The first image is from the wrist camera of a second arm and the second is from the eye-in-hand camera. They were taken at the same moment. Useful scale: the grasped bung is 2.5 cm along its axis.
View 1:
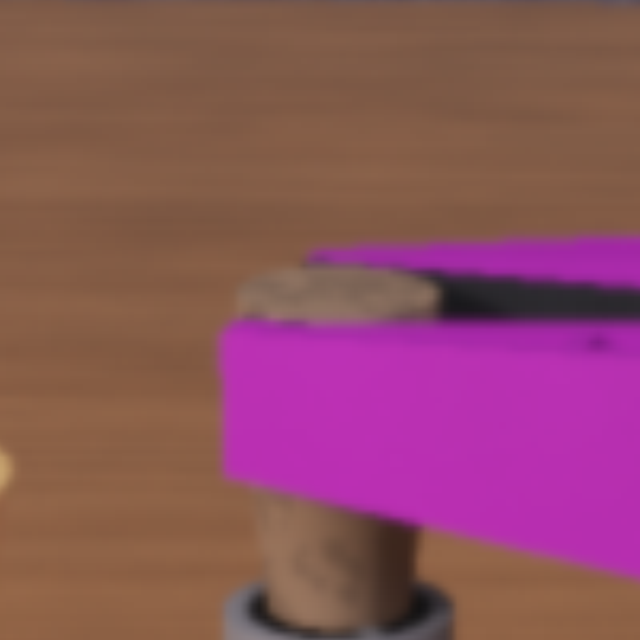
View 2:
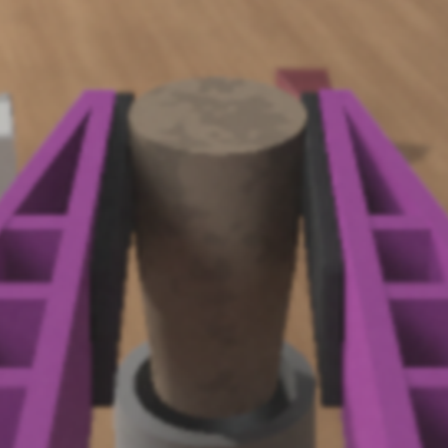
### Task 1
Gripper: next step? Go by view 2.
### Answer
It's lined up and straight, so slide it straight in.
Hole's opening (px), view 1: (339, 607)
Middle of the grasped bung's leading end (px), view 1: (339, 605)
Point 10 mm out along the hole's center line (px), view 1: (338, 485)
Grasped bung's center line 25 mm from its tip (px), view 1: (337, 294)
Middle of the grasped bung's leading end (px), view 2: (215, 379)
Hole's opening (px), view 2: (215, 381)
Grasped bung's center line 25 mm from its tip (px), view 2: (217, 114)
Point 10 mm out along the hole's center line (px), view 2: (215, 277)
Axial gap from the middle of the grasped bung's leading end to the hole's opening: 0 mm
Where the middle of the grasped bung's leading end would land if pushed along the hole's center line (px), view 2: (215, 381)
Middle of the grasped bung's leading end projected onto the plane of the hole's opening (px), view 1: (339, 607)
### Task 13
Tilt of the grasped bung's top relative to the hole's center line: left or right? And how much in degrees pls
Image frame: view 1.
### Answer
0°
